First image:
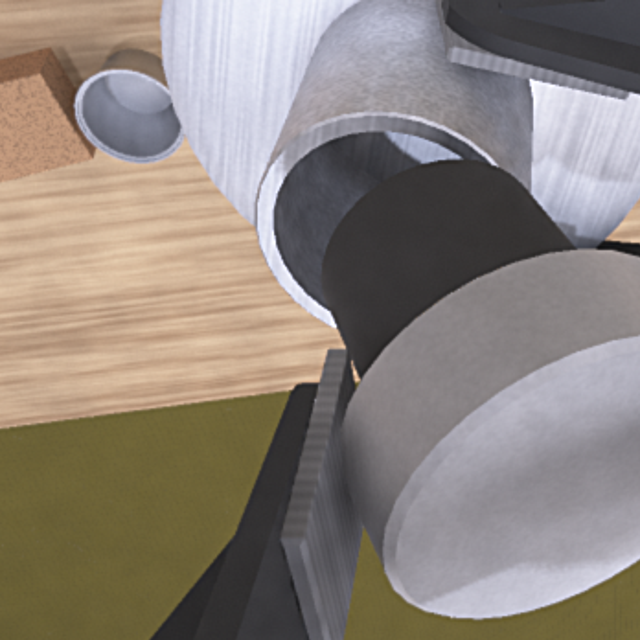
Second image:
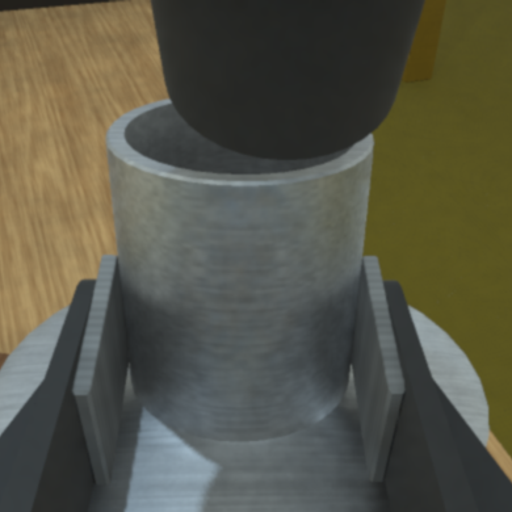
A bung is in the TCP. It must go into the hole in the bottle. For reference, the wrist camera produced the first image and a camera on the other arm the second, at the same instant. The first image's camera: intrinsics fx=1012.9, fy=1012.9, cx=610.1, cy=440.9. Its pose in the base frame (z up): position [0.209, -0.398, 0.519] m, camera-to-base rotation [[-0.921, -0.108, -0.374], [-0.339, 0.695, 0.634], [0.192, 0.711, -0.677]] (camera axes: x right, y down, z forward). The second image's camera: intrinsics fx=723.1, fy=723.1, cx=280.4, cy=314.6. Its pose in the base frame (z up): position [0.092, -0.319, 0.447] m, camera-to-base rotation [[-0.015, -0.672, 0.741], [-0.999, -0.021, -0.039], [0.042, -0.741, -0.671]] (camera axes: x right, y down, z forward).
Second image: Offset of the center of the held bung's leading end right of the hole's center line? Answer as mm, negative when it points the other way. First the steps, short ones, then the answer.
Leading end at [281, 70], hole at [241, 130]
Gap along the axis ≈ 9.9 mm
Pushed straight in, it lands at [279, 144]
Its miss has a component of 38.6 px right
Scale that way ≈ 7.14 px/mm
Offset = 38.6 / 7.14 = 5.4 mm
Answer: 5.4
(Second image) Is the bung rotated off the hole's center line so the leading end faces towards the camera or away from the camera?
Away
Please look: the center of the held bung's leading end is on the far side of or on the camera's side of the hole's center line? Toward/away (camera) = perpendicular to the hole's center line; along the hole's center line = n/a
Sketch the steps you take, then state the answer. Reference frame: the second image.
The second image: leading end at [281, 70], hole at [241, 130]
The first image: leading end at [434, 259], hole at [394, 240]
Let g be the gap along the axis, d the offset away from the second image's camera, and s the offset to the right in the second image
s ≈ 5.4 mm
In the second image it looks 7.6 mm out along the axis: 0.95 g + 0.32 d - 0.01 s = 7.6
In the first image it looks 5.6 mm across the axis (right is positive): -1.0 d + 0.03 s = 5.6
Solving: g = 9.9 mm, d = -5.4 mm
Answer: Camera's side
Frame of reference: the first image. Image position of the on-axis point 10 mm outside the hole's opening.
[385, 281]
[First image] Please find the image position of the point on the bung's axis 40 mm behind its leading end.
[572, 480]
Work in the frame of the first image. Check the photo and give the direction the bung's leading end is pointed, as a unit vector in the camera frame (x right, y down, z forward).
[-0.47, -0.71, 0.53]
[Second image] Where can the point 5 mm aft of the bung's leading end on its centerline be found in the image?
[283, 39]
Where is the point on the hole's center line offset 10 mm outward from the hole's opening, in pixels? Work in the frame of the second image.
[241, 58]
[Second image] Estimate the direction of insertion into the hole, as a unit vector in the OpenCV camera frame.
[-0.03, 0.84, 0.55]
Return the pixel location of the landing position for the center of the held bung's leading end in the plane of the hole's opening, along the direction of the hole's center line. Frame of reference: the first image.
[440, 219]
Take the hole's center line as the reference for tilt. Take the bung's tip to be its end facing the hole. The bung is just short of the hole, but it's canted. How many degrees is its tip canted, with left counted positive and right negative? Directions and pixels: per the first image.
+27°
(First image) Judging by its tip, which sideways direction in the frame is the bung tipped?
Left
